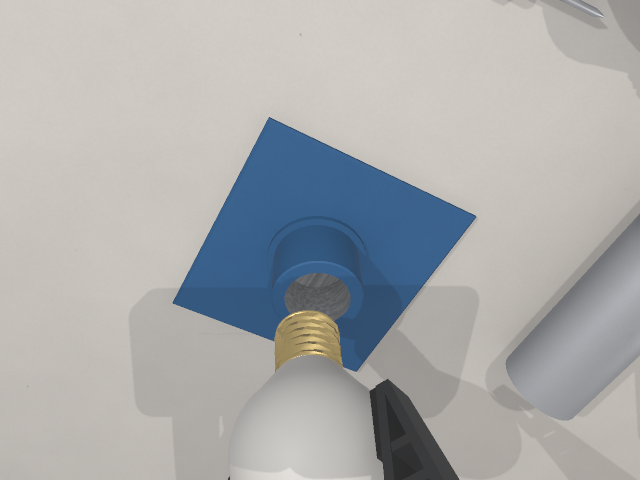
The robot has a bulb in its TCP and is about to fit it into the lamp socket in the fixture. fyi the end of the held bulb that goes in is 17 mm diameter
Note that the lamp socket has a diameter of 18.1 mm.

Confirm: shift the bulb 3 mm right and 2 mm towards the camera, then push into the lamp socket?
Yes. It's already straight, so go ahead.
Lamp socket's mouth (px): (317, 299)
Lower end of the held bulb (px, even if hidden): (306, 333)
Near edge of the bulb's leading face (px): (306, 310)
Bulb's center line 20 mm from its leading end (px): (310, 390)
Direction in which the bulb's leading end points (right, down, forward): [-0.05, -0.54, 0.84]
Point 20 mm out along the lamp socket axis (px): (319, 350)
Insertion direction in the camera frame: [-0.02, -0.55, 0.84]
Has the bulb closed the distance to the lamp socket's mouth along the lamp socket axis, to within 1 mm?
No
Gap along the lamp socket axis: 12 mm
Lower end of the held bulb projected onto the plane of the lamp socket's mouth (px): (306, 304)
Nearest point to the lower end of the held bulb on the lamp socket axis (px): (318, 328)
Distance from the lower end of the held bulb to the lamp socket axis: 4 mm
